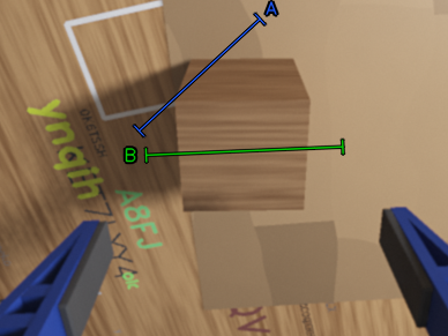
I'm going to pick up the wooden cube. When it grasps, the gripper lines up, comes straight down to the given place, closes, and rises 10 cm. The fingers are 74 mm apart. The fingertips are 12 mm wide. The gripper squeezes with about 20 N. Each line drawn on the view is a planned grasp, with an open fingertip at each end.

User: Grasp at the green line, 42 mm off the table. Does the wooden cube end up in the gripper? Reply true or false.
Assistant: true
